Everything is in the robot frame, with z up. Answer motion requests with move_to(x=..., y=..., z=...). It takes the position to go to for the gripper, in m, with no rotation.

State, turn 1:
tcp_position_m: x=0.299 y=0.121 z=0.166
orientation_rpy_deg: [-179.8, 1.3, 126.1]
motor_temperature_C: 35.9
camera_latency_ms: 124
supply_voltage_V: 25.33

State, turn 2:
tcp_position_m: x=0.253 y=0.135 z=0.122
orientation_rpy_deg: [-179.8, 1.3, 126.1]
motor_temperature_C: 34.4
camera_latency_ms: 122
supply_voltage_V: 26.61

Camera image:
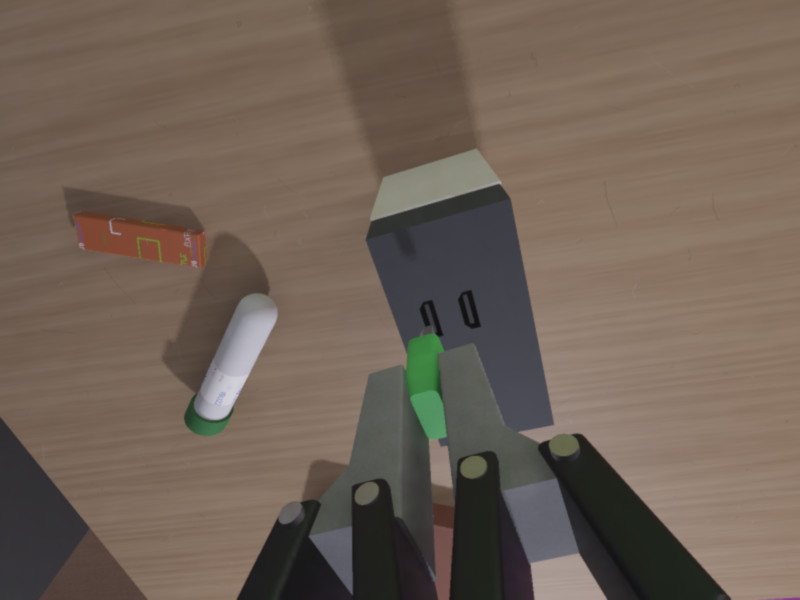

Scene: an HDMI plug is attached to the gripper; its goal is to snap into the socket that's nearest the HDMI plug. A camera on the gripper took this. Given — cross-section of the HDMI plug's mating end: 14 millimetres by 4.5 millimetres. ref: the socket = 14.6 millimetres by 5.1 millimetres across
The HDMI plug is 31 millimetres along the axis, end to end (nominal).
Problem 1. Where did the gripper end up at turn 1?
x=0.299 y=0.121 z=0.166
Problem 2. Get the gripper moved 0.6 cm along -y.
move_to(x=0.253, y=0.129, z=0.122)
